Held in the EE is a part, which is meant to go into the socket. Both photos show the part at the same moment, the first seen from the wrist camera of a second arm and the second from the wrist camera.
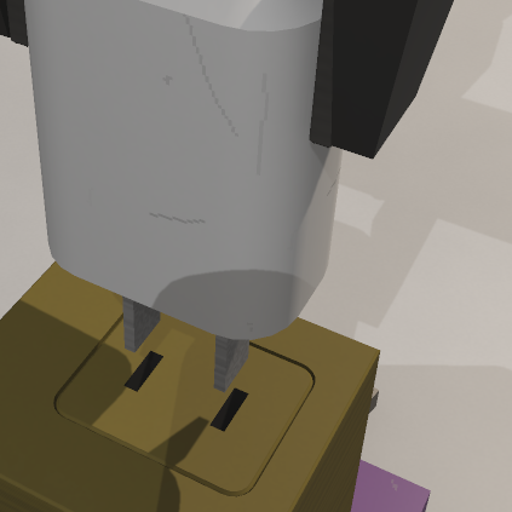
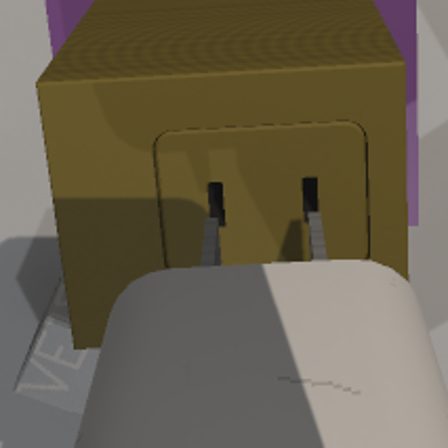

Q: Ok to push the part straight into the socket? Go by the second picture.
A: Yes. It's lined up and straight, so slide it straight in.
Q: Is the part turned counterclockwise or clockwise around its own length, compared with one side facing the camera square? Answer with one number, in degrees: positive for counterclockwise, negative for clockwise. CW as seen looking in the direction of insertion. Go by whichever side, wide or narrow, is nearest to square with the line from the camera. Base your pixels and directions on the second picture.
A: 2.4
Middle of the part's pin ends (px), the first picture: (186, 355)
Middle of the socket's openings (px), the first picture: (186, 389)
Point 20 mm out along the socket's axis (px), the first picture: (187, 280)
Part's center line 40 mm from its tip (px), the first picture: (189, 94)
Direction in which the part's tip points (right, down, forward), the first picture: [-0.02, 0.78, 0.63]
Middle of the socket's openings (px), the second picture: (263, 202)
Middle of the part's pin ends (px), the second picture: (264, 235)
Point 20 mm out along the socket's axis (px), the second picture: (265, 310)
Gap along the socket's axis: 6.9 mm
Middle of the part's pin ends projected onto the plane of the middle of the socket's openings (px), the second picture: (263, 203)
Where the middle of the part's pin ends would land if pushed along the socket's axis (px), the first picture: (185, 390)
